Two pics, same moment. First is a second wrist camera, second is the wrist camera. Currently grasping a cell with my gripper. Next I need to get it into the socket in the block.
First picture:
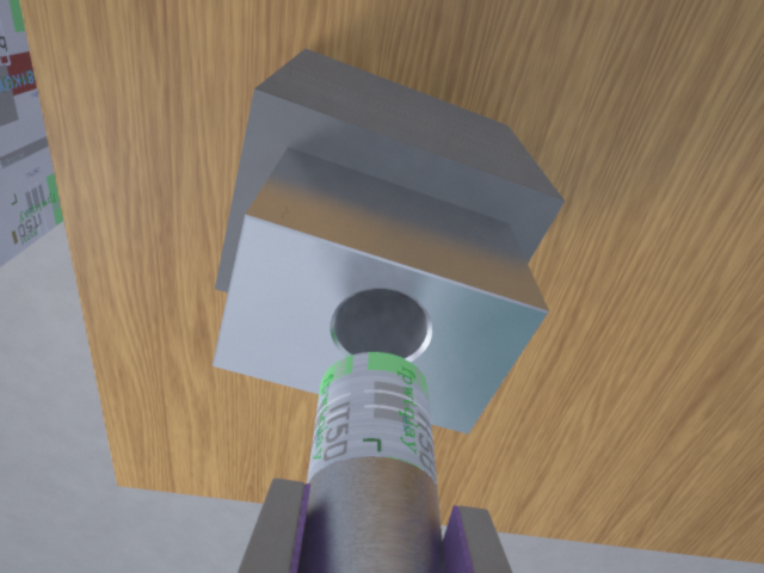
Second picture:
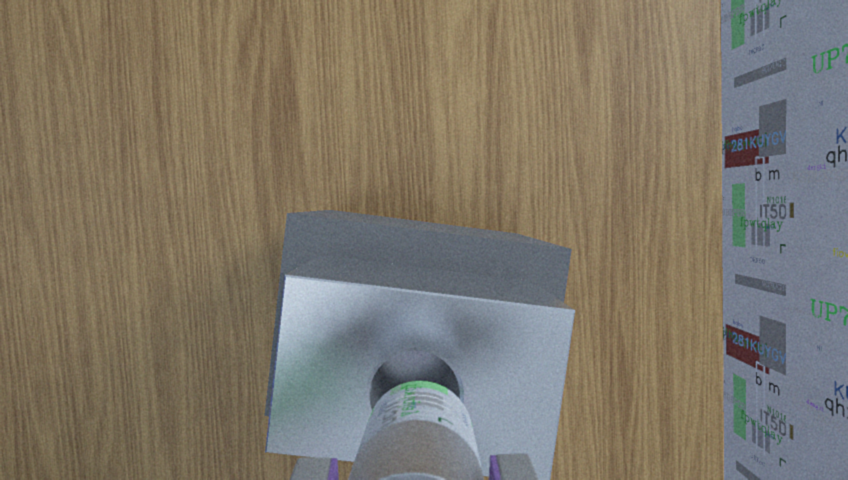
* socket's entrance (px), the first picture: (381, 330)
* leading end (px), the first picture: (374, 389)
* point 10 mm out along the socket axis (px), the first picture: (380, 353)
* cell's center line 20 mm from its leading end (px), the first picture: (372, 463)
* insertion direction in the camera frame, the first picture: [0.02, -0.53, 0.85]
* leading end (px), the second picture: (419, 433)
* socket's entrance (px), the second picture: (414, 396)
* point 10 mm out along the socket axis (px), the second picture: (415, 410)
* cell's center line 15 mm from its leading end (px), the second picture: (418, 459)
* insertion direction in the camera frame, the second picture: [-0.03, -0.07, 1.00]
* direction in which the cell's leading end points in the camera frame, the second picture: [0.01, 0.00, 1.00]
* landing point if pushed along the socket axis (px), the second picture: (418, 396)
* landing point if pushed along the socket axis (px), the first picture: (377, 329)
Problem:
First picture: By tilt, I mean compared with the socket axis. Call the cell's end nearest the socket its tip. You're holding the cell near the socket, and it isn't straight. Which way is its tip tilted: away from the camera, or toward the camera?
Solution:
toward
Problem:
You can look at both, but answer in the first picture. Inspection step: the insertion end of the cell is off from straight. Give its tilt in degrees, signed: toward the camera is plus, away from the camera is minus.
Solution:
4°
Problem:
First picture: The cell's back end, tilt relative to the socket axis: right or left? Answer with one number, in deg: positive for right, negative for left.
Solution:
1
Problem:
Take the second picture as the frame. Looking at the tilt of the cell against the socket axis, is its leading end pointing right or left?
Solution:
right
